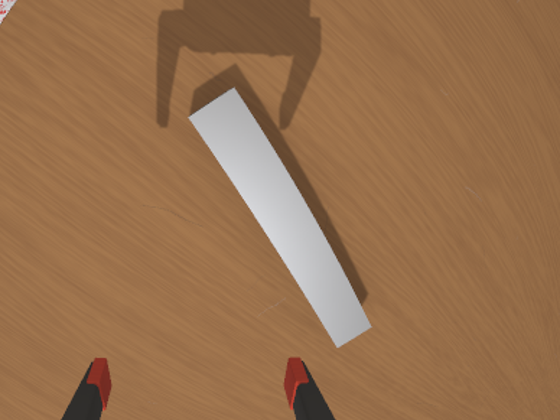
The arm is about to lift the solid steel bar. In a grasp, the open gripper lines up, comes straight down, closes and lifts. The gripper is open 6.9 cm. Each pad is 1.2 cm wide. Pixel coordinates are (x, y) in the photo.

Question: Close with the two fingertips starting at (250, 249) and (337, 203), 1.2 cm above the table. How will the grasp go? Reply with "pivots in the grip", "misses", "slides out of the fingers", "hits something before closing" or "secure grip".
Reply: secure grip
